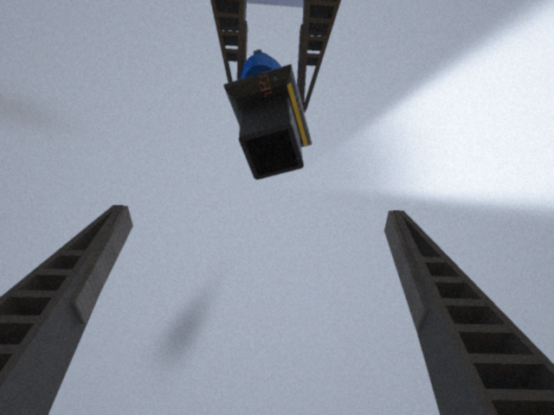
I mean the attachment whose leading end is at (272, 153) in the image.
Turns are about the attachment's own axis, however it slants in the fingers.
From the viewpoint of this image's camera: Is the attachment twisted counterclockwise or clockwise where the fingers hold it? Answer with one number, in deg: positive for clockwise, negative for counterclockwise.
-19
